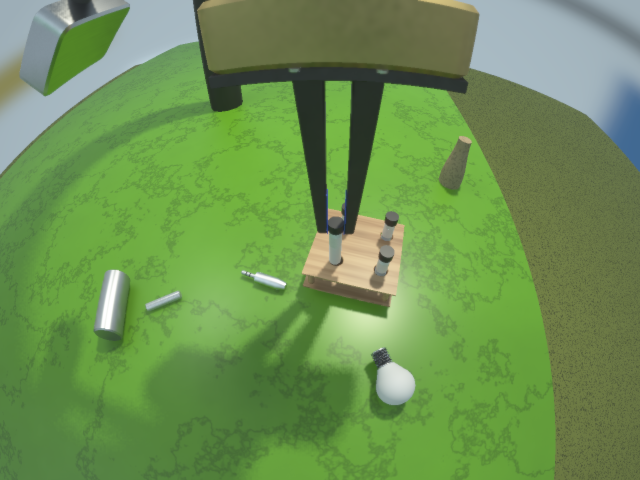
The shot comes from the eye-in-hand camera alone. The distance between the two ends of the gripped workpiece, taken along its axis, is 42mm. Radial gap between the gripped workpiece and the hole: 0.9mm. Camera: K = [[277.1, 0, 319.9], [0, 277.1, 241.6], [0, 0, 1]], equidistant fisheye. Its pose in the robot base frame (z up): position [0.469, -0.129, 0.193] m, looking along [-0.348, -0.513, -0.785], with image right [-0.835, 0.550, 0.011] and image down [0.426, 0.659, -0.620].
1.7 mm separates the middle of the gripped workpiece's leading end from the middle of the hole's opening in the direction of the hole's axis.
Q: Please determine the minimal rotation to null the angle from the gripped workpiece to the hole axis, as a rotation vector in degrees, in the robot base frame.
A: [-1, -2, 0]

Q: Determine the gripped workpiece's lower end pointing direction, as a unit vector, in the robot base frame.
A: [-0.03, 0.02, -1.00]

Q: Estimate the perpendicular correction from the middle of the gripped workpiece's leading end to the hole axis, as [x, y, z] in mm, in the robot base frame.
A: [-2.0, -0.7, 0.0]

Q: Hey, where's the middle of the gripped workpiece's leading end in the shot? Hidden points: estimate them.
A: [334, 260]

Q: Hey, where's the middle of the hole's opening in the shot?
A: [336, 259]

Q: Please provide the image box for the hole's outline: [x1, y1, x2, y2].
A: [329, 254, 343, 265]

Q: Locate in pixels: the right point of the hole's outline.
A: [343, 260]

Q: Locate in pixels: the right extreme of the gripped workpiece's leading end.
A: [340, 260]

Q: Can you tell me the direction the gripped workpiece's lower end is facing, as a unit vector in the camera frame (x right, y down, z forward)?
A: [0.02, 0.62, 0.78]

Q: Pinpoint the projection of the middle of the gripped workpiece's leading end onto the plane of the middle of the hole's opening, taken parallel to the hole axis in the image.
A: [334, 261]
